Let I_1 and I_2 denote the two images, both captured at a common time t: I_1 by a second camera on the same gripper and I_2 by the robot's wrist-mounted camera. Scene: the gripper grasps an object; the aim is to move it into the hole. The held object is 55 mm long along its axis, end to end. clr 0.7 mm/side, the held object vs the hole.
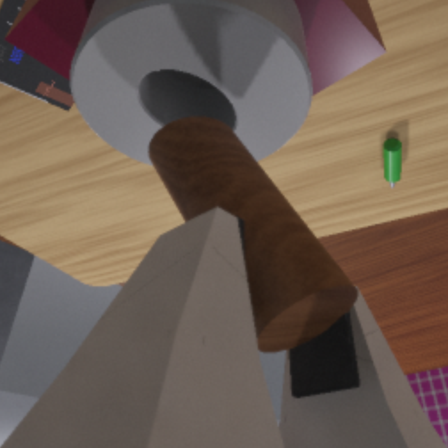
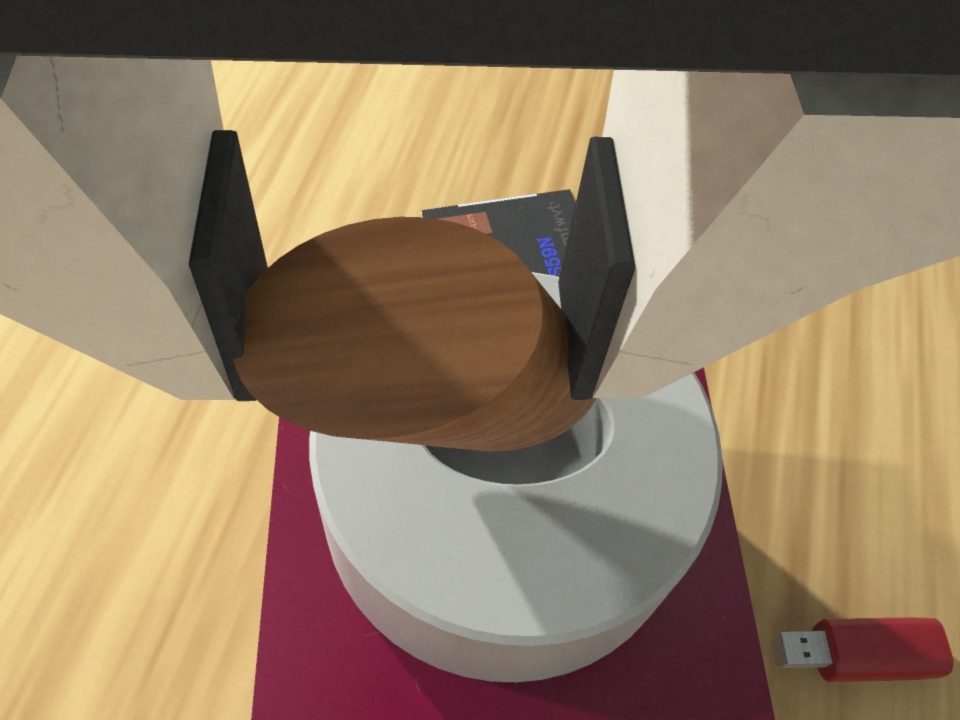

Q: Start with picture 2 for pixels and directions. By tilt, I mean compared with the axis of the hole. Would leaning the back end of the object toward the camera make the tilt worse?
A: Yes
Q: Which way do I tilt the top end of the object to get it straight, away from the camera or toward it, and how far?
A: Away from the camera, 27 degrees
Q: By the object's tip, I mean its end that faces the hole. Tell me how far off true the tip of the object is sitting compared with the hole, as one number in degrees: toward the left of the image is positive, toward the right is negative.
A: -12°
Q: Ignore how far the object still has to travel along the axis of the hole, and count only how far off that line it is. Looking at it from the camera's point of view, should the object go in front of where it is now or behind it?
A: behind
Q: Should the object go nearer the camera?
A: No
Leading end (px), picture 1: [195, 149]
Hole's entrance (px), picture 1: [188, 107]
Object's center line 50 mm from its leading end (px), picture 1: [296, 298]
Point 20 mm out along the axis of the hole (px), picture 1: [183, 160]
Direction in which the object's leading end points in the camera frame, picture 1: [-0.49, -0.61, 0.62]
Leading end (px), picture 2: [499, 381]
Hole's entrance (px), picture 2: [515, 420]
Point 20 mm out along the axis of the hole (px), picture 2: [527, 360]
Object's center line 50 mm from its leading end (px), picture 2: [397, 334]
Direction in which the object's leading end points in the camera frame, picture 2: [0.24, 0.12, 0.96]
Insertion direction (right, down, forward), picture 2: [-0.06, 0.52, 0.85]
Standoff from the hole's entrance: 14.0 mm
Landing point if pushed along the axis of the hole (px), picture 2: [493, 422]
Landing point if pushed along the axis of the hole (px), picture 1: [198, 113]
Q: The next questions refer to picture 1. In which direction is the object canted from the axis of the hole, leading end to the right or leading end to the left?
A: Left
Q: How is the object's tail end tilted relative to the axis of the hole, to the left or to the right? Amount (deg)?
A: Right, 29 degrees
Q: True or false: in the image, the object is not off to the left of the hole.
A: True
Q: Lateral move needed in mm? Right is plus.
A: -3.1 mm
